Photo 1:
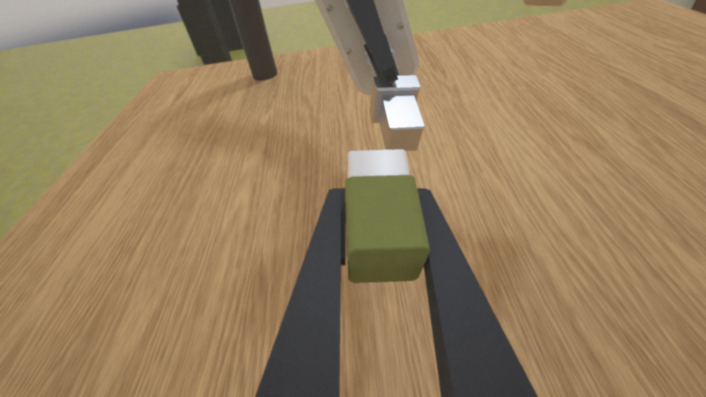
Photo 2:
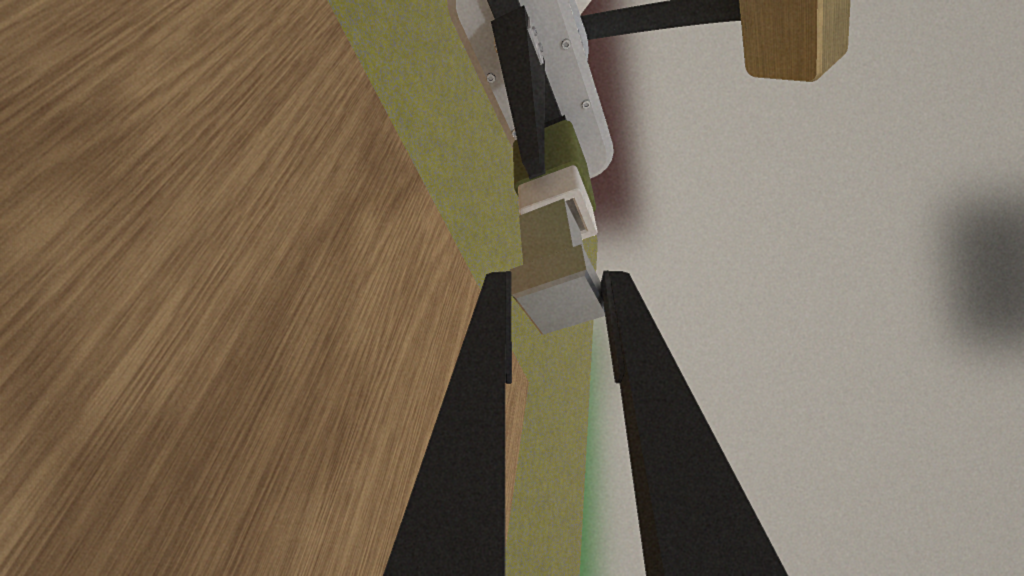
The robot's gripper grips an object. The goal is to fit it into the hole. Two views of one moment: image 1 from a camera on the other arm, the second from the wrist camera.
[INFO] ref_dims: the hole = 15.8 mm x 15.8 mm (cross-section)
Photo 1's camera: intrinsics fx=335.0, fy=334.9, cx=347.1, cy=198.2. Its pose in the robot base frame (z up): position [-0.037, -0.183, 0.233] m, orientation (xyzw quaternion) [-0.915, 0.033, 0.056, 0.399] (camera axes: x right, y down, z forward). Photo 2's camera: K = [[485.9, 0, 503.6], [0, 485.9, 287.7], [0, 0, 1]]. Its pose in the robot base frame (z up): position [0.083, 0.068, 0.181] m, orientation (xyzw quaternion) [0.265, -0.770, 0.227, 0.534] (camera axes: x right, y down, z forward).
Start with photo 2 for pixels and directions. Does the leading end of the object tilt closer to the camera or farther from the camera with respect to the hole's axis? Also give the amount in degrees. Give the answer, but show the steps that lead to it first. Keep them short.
Leading end at (550, 221)
30 mm back along its center line: (560, 292)
If it were straight, that would be at (557, 288)
The difference has a component of 3.8 px farther from the camera
At about 2.34 px/mm, that's 3.8 / 2.34 = 1.6 mm
Its back end leans asin(1.6 / 30) = 3° that way, so its leading end points closer to the camera
Final answer: 3 degrees closer
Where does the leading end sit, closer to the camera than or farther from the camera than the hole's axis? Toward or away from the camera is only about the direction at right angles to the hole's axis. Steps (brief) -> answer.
Photo 2: leading end at (550, 221), hole at (559, 222)
Photo 1: leading end at (404, 140), hole at (374, 169)
Let g be the gap along the axis, d the offset away from photo 2's camera, and s the offset to the right in photo 2
s ≈ -3.1 mm
In photo 2 it looks -0.8 mm out along the axis: 0.64 g + 0.77 d + 0.01 s = -0.8
In photo 1 it looks 15.1 mm across the axis (right is positive): -0.99 d - 0.11 s = 15.1
Solving: g = 16.7 mm, d = -14.9 mm
Final answer: closer
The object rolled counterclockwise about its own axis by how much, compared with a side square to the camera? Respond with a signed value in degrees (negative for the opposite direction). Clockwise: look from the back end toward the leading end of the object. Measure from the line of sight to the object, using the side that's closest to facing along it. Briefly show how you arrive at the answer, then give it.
Across its leading end, its midline runs from (530, 228) to (569, 214)
Square to the camera, that would run from (529, 224) to (571, 218)
So it's rolled about 16° counterclockwise
Final answer: +16
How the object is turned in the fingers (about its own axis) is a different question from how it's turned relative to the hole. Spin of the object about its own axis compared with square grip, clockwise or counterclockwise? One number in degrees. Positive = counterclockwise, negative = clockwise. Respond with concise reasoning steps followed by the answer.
Across its leading end, its midline runs from (530, 228) to (569, 214)
Square in the fingers, that would run from (528, 222) to (571, 220)
So it's rolled about 25° counterclockwise
Final answer: +25
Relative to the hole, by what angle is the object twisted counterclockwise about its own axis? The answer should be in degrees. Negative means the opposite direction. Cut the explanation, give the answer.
+2
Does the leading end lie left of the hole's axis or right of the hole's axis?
left
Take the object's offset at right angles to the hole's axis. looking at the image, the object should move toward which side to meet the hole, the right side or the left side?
the right side
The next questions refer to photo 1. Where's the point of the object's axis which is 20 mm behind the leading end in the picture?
(396, 112)
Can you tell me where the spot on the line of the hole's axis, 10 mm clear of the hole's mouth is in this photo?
(373, 152)
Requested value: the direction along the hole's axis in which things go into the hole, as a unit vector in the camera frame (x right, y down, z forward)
[0.04, 0.80, -0.60]
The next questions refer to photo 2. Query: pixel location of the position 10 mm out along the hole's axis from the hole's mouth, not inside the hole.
(561, 240)
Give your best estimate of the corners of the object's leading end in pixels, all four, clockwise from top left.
(522, 214), (562, 199), (577, 228), (538, 242)
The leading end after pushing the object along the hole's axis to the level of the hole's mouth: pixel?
(546, 191)
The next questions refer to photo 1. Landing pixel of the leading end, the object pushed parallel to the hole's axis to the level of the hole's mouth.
(410, 167)
